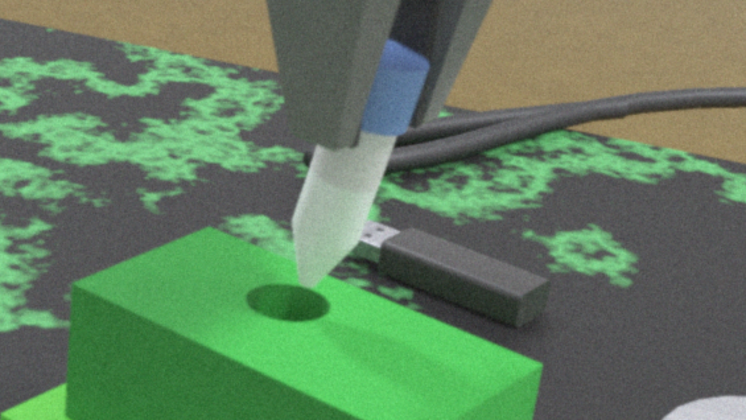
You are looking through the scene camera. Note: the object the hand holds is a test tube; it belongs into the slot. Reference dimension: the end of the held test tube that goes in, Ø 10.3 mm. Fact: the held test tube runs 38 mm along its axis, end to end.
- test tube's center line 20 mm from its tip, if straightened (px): [322, 160]
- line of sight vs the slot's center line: 64°
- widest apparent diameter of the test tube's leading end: 17 px
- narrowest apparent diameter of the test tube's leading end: 7 px

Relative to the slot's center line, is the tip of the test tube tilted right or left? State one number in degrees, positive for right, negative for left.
-11

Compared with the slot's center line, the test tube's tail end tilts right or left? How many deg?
11° right

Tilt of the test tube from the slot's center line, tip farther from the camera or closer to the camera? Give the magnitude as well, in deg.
1° farther
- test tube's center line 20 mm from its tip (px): [347, 167]
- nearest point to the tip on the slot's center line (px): [291, 275]
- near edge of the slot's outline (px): [285, 321]
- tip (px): [306, 283]
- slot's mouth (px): [288, 302]
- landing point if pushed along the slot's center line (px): [303, 310]
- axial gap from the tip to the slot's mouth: 4.7 mm

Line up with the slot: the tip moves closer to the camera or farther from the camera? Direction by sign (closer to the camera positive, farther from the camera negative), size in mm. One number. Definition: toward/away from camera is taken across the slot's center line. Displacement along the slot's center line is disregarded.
-2.2
